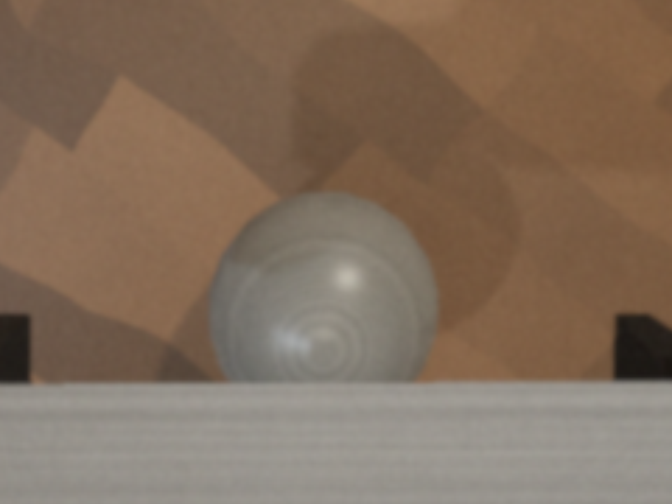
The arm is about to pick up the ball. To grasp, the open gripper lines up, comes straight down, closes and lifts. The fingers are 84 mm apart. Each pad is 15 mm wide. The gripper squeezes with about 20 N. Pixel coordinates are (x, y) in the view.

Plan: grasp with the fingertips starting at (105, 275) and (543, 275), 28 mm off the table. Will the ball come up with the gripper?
Yes.
